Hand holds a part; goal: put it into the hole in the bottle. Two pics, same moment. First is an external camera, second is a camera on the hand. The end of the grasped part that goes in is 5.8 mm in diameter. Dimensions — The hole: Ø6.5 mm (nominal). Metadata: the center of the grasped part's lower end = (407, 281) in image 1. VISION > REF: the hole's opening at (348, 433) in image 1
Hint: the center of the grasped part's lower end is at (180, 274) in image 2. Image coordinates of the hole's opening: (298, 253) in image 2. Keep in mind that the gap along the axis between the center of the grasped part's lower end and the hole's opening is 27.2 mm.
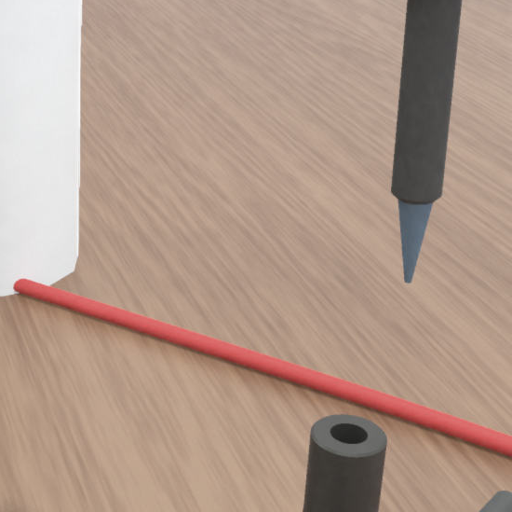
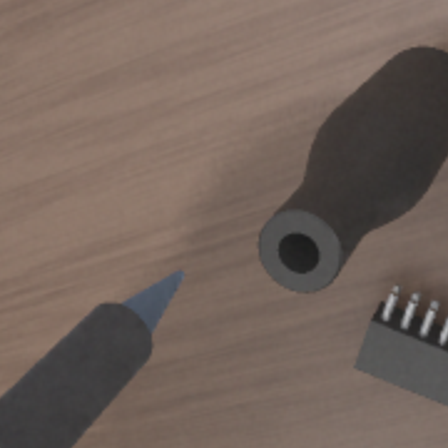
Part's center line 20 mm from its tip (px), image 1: (418, 171)
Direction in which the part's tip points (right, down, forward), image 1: [0.02, 0.92, 0.38]
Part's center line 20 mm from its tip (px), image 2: (104, 351)
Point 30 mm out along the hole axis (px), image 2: (226, 347)
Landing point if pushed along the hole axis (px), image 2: (254, 199)
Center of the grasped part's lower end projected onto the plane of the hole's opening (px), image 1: (390, 417)

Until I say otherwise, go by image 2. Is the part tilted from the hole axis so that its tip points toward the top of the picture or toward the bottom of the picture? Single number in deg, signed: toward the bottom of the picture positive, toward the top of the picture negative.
-1

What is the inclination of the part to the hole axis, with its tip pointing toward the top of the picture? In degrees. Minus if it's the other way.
1

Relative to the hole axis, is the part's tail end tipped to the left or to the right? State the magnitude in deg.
Left, 2°

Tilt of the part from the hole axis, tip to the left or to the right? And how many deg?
Right, 2°

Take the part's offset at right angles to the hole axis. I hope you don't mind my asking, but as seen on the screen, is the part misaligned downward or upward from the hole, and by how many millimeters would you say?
Upward, 8.2 mm

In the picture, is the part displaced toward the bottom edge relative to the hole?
No

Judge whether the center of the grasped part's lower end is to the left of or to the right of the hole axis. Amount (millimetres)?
Left, 6.0 mm

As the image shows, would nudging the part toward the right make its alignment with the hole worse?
No
